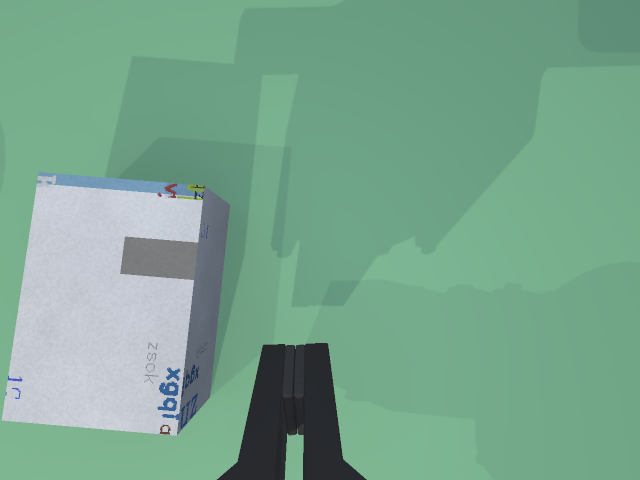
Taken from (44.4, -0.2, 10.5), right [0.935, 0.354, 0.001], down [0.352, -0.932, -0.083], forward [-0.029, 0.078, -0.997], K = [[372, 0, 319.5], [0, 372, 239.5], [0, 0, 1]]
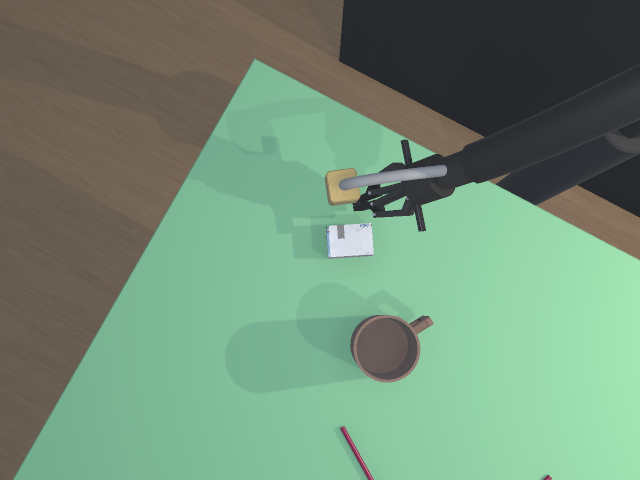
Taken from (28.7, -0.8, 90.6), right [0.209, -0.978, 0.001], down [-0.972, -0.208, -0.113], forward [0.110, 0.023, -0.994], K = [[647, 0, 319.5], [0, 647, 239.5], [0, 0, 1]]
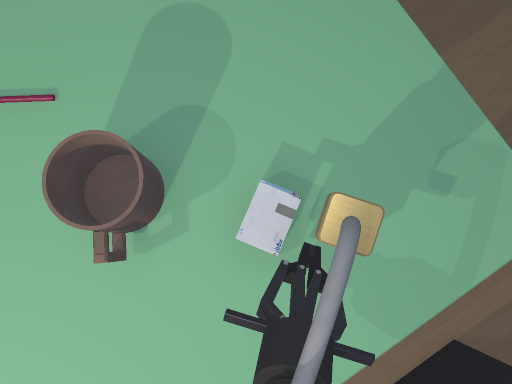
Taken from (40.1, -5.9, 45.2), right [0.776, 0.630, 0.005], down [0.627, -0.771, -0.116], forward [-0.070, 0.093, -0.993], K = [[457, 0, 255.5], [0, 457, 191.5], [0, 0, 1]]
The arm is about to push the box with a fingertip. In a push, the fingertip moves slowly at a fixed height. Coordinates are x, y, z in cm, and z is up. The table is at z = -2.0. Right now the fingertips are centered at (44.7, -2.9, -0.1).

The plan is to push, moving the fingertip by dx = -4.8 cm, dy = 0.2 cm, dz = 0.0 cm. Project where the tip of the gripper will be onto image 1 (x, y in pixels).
(140, 296)

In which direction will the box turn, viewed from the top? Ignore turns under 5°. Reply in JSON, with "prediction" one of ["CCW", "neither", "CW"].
{"prediction": "neither"}

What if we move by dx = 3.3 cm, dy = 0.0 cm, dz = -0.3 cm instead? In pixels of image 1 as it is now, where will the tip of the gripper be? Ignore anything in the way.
(405, 403)
